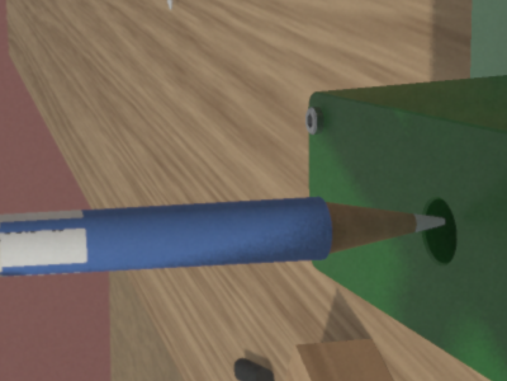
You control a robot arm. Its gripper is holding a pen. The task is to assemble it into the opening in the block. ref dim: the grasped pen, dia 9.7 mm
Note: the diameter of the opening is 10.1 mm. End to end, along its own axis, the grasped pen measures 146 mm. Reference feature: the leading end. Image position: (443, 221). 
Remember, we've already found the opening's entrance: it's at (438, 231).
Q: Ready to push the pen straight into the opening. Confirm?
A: No. Shift the pen 1 mm toward the bottom of the picture and 5 mm to the far side. Then slide it straight in.
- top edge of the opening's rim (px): (434, 199)
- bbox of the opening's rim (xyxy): [422, 199, 455, 263]
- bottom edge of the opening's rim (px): (442, 263)
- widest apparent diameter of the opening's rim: 65 px
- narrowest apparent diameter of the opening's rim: 33 px
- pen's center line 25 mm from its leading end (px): (273, 230)
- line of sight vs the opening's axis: 63.6°
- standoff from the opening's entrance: 1 mm
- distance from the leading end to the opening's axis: 5 mm
